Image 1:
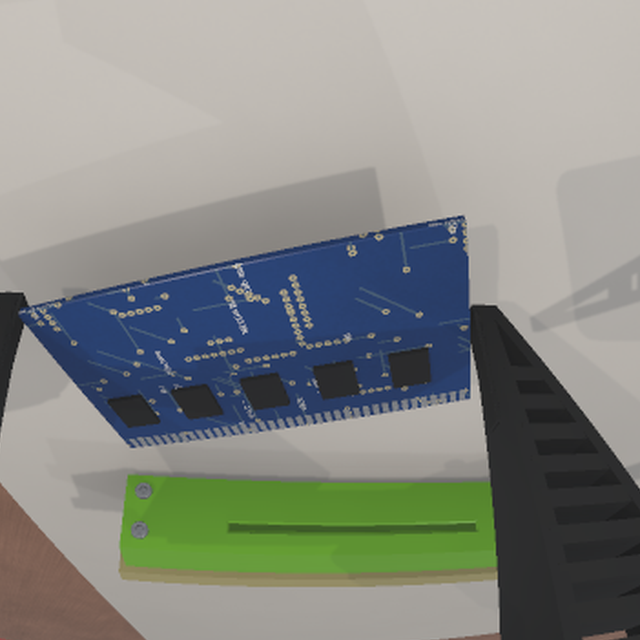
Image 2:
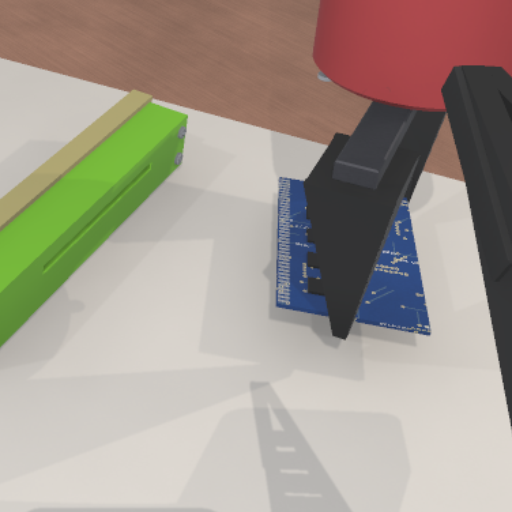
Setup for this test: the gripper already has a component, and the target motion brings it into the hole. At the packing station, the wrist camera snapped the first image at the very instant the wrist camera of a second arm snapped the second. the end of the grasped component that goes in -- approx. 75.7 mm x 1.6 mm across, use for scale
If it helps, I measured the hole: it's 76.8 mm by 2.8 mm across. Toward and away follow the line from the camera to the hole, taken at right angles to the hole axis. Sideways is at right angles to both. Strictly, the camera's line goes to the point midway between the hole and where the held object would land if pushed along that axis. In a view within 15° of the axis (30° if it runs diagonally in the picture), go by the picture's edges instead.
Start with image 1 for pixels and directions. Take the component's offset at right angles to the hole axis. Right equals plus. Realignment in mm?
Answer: 25.3 mm

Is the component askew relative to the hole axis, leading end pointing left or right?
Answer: Right

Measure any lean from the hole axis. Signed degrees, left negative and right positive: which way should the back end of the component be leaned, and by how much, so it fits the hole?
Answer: +19°
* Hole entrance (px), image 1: (358, 529)
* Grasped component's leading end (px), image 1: (292, 424)
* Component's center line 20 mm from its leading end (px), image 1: (267, 369)
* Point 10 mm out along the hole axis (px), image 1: (366, 516)
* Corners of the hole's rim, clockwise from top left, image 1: (230, 522), (474, 522), (475, 530), (230, 531)
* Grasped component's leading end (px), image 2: (277, 235)
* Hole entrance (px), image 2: (101, 213)
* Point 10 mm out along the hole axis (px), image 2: (126, 223)
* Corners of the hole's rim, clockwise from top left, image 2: (45, 265), (150, 163), (149, 169), (44, 272)
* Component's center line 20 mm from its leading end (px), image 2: (335, 246)
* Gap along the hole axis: 56.5 mm
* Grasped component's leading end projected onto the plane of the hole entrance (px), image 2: (136, 182)
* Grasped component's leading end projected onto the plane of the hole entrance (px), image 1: (267, 523)

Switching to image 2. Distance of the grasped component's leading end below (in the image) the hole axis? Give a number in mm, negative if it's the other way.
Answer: -15.7

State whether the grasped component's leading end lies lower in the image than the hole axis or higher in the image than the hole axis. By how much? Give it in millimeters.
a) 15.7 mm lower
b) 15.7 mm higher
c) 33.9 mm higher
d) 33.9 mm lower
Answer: b
